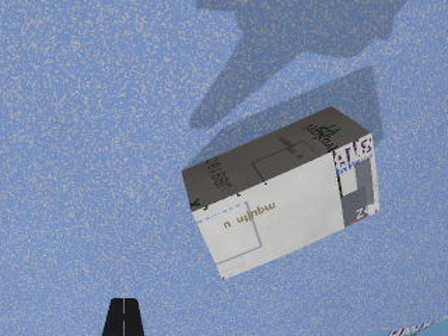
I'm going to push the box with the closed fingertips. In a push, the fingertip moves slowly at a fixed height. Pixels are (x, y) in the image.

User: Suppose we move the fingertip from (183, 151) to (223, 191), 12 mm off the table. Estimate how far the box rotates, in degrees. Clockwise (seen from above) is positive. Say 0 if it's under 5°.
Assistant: -18
